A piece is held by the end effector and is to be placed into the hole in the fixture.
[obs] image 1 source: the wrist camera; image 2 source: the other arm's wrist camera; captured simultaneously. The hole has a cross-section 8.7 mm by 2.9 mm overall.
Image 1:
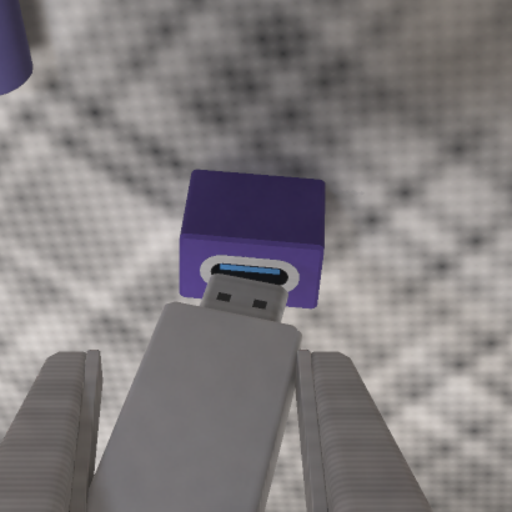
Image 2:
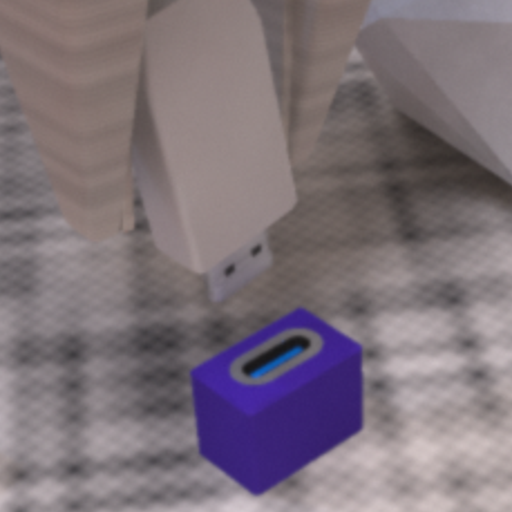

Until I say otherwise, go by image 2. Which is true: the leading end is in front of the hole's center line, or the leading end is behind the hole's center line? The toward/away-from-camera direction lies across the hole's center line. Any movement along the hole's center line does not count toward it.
behind
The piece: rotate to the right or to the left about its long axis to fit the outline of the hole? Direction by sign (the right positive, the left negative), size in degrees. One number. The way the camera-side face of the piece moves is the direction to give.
-1
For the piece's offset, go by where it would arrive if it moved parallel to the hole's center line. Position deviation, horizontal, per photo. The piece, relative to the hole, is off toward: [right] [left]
Left
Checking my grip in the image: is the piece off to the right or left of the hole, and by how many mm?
Left, 3.1 mm
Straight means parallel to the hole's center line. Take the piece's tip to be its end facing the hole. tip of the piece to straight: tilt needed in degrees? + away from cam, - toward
-6°
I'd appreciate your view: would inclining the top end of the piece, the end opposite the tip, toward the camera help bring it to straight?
No
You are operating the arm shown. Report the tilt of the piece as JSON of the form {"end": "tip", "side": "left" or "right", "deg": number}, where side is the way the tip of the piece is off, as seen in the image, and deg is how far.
{"end": "tip", "side": "right", "deg": 7}
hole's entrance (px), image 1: (249, 274)
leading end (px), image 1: (249, 286)
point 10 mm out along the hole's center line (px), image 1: (242, 343)
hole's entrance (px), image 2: (276, 356)
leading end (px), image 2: (241, 279)
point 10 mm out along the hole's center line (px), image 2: (271, 277)
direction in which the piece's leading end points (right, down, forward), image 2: [0.17, 0.67, 0.72]
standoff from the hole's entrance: 7.0 mm
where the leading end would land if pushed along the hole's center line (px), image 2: (245, 333)
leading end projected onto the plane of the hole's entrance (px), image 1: (253, 240)
